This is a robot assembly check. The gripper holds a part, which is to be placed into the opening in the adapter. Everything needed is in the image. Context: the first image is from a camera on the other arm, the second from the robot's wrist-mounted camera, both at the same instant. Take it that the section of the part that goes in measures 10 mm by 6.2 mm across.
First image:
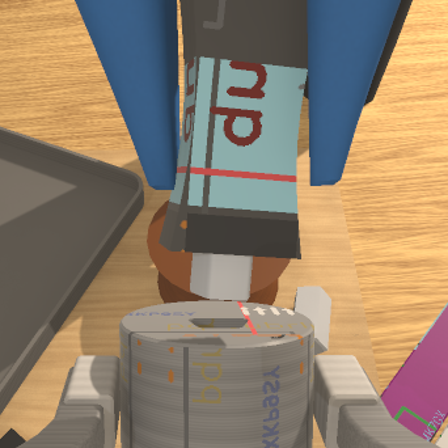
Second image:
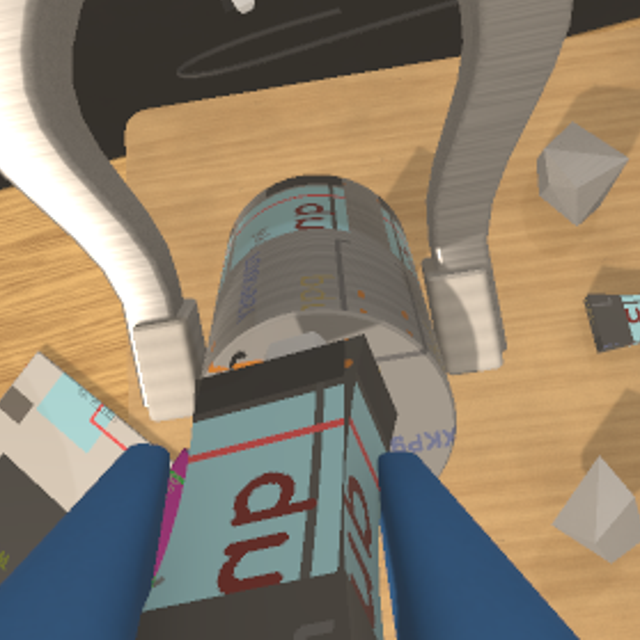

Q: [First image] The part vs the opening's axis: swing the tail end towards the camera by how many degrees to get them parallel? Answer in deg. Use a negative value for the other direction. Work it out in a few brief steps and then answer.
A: Leading end at (223, 296)
30 mm back along its center line: (240, 105)
If it were straight, that would be at (223, 104)
The difference has a component of 0.3 px farther from the camera
At about 0.69 px/mm, that's 0.3 / 0.69 = 0.4 mm
Its tail end leans asin(0.4 / 30) = 1° that way, so its leading end points closer to the camera
So: 1
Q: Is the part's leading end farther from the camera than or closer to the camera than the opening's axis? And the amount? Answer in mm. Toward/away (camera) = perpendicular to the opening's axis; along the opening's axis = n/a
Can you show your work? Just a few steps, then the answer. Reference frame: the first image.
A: The first image: leading end at (223, 296), opening at (219, 323)
The second image: leading end at (300, 357), opening at (317, 410)
Let g be the gap along the axis, d the offset away from the first image's camera, and s the offset to the right in the first image
s ≈ 0.7 mm
In the first image it looks 4.2 mm out along the axis: 0.97 g + 0.23 d = 4.2
In the second image it looks -6.0 mm out along the axis: 0.61 g + 0.79 d + 0.07 s = -6.0
Solving: g = 7.5 mm, d = -13.5 mm
So: 13.5 mm closer
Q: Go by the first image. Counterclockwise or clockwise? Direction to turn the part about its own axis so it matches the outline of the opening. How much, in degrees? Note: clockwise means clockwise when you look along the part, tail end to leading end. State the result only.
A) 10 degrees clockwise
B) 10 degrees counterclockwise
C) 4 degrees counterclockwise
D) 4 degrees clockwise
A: A
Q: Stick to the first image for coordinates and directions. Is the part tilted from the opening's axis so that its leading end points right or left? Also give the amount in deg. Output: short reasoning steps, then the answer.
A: Leading end at (223, 296)
30 mm back along its center line: (240, 105)
If it were straight, that would be at (223, 104)
The difference has a component of 16.8 px right
At about 6.5 px/mm, that's 16.8 / 6.5 = 2.6 mm
Its tail end leans asin(2.6 / 30) = 5° that way, so its leading end points left
So: 5 degrees left
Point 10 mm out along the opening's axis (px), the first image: (219, 268)
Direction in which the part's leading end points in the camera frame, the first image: [-0.08, 0.99, 0.09]
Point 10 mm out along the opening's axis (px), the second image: (319, 463)
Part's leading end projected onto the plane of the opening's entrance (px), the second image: (300, 322)
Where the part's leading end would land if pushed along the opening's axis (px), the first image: (223, 343)
